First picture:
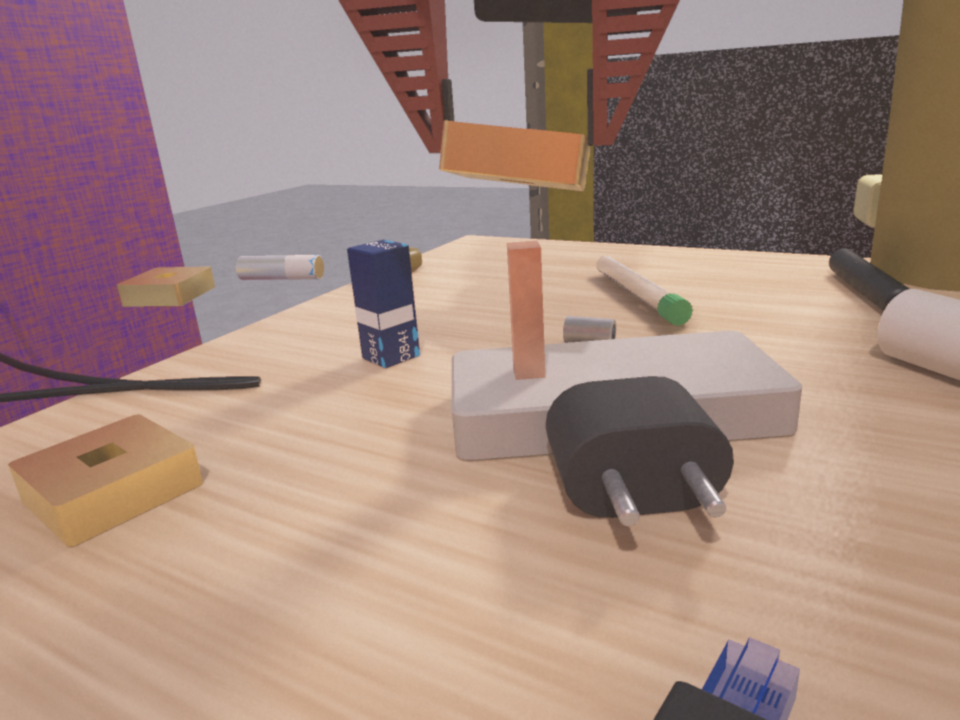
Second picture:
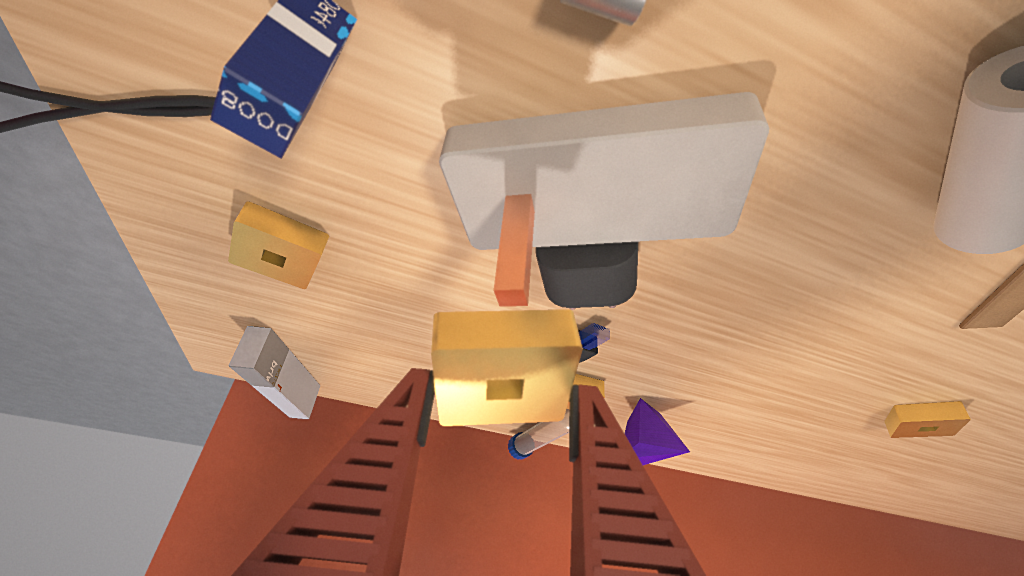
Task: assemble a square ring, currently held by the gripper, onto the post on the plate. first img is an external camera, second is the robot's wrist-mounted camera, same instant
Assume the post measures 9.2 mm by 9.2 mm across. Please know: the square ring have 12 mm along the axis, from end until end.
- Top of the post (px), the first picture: (523, 244)
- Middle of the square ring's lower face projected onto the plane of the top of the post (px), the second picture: (507, 299)
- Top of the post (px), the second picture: (511, 298)
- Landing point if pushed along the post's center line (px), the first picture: (519, 245)
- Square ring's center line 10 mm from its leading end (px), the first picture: (521, 144)
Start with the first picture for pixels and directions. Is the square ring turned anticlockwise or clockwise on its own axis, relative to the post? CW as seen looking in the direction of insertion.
Clockwise
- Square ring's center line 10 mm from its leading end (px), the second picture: (504, 382)
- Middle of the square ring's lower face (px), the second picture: (502, 353)
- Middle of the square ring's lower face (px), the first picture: (516, 181)
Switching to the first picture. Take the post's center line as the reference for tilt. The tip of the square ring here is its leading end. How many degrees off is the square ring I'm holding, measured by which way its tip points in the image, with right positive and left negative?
-10°
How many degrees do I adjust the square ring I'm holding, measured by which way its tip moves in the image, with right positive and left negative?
10°
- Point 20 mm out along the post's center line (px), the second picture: (505, 357)
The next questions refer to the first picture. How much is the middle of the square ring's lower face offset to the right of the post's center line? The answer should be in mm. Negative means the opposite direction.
-1
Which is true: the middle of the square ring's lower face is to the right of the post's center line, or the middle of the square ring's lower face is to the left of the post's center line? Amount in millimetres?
Left, 1 mm
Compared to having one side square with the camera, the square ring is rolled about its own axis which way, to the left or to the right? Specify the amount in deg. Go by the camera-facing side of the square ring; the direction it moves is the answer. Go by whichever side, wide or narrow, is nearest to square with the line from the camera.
Left, 8°
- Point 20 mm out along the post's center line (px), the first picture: (520, 174)
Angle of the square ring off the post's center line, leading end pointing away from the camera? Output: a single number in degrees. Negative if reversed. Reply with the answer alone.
-10
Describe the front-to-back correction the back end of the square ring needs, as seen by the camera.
Leaning toward the camera
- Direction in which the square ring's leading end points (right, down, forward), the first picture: [-0.12, 0.97, 0.21]
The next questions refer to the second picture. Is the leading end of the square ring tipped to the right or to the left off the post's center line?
Left
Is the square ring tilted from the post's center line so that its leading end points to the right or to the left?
Left
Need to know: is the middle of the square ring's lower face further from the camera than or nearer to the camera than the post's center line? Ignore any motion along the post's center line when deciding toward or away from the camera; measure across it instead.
Further
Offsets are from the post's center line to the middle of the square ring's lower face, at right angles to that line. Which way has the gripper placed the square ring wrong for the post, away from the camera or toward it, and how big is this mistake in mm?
Away from the camera, 1 mm.
